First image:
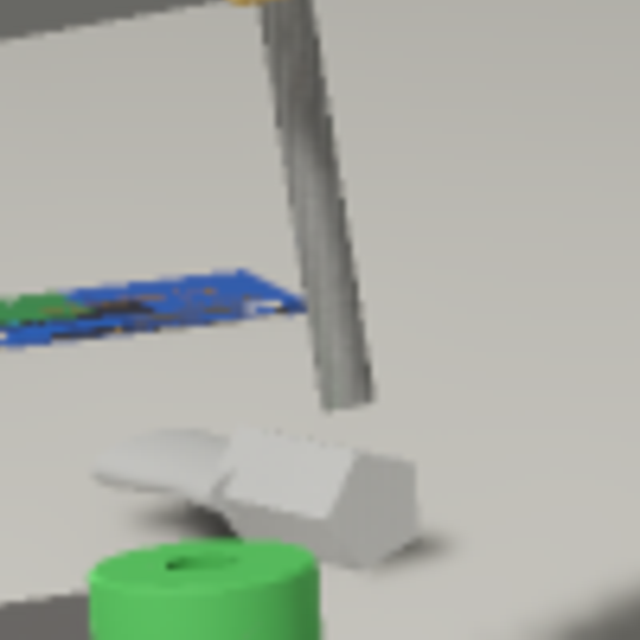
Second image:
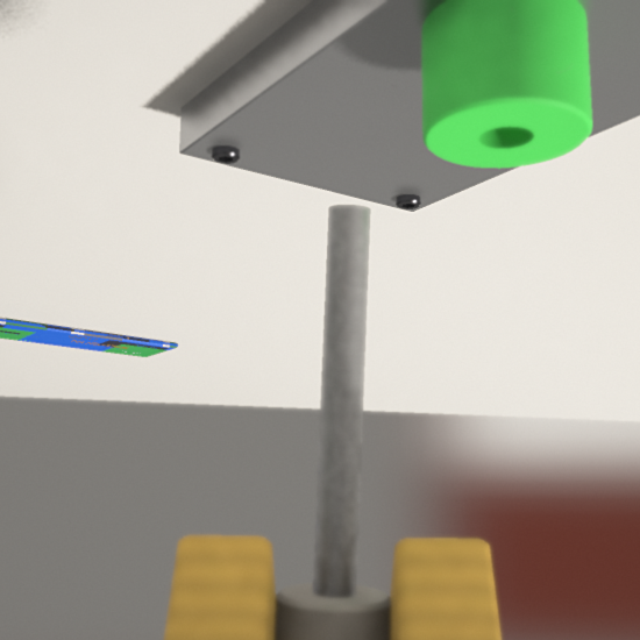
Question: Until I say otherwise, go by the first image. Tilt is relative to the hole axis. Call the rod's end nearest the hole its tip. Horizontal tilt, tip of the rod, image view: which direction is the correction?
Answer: Left

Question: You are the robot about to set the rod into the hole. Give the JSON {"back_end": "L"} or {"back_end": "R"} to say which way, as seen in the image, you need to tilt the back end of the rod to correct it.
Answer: {"back_end": "R"}

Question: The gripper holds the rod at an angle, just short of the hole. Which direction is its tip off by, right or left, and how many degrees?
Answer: Right, 6 degrees

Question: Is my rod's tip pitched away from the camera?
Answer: No.

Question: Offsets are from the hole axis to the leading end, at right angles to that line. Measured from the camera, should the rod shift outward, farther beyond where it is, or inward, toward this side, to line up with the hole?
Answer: Inward

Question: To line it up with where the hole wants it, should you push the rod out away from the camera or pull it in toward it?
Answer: Pull in

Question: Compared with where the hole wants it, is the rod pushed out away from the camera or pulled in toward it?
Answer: Pushed out

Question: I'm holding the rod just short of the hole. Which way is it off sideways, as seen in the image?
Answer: Right.
